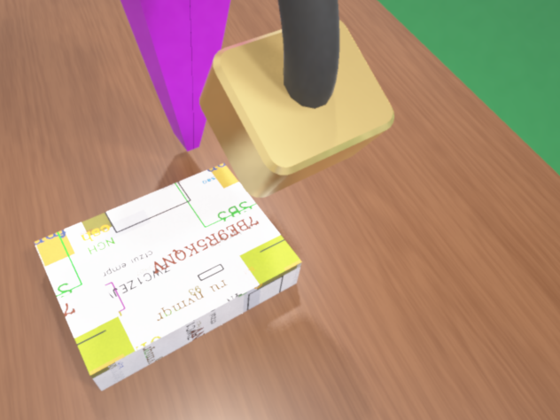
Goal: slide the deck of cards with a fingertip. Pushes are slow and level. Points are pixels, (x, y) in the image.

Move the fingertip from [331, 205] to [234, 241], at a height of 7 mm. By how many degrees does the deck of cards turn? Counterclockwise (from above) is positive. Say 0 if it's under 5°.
0
